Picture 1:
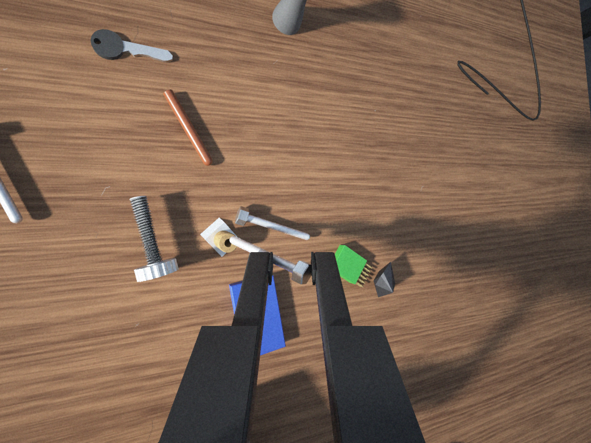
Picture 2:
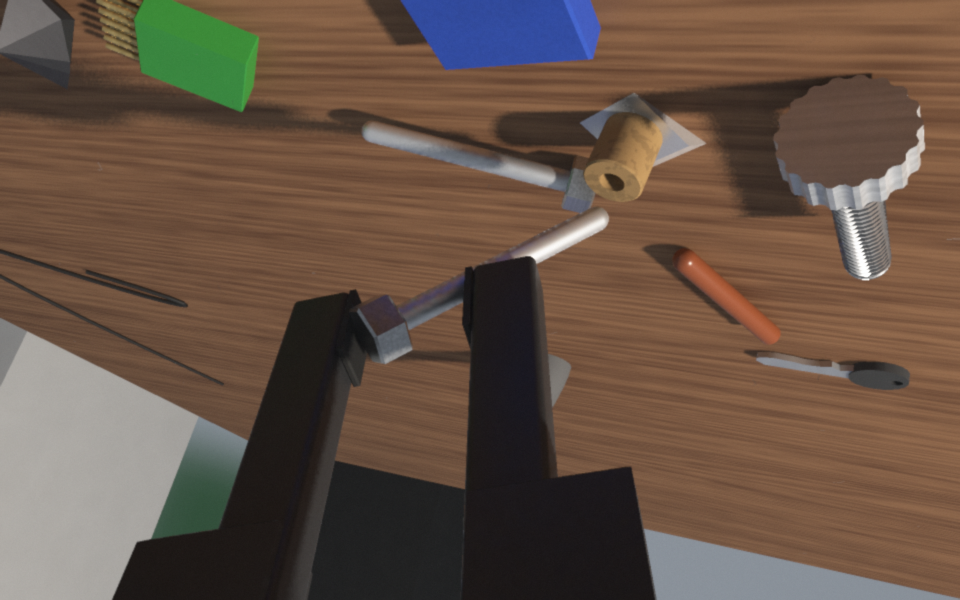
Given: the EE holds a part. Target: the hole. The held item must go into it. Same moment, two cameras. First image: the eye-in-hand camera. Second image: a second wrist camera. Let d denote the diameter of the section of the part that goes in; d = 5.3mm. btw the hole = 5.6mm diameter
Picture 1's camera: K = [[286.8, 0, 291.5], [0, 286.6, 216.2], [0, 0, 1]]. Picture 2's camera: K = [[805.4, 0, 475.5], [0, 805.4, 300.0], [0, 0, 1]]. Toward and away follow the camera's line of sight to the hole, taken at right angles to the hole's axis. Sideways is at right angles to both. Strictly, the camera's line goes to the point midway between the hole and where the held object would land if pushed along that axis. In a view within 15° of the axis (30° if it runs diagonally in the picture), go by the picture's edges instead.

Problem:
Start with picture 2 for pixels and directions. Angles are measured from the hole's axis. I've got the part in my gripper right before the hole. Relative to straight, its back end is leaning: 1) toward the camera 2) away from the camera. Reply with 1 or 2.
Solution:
1
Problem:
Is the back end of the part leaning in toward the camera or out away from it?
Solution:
toward
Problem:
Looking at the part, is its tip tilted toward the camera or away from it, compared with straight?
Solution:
away
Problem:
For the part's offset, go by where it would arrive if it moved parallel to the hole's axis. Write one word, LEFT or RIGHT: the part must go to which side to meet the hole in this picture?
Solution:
LEFT
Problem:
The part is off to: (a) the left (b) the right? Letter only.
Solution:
b
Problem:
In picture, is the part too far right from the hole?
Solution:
Yes
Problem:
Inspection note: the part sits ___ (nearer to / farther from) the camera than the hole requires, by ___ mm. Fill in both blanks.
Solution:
Farther from, 3.5 mm
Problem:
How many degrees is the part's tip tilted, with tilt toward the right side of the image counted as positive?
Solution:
33.0°
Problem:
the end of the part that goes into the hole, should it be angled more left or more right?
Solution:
left
